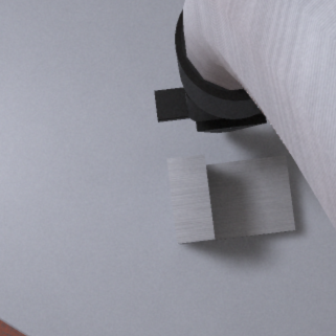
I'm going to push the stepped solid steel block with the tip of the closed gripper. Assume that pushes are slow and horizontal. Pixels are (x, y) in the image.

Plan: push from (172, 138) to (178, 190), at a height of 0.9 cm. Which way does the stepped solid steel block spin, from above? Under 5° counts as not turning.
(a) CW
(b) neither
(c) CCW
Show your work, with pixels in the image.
In the image, it goes mostly down.
The center of mass is at (213, 201).
The push's line passes left of the center of mass.
Pushing down, left of the center of mass, turns it counterclockwise.
Answer: c
